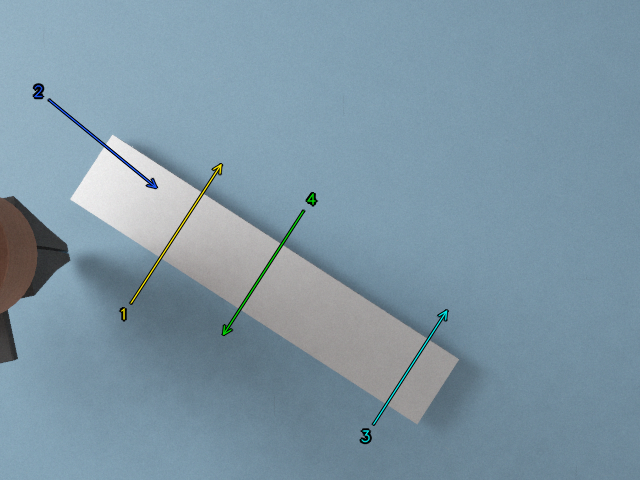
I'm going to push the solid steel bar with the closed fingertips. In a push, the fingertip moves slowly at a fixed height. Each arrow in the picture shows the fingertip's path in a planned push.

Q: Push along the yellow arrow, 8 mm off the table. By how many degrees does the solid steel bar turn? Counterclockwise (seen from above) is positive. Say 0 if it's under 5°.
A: -31
